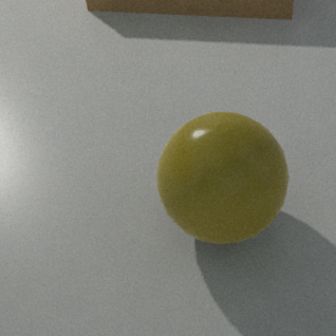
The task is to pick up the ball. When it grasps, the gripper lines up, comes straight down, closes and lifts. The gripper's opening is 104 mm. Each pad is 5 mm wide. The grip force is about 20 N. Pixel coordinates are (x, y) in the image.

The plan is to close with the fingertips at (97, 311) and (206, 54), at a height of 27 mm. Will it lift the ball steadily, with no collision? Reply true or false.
false
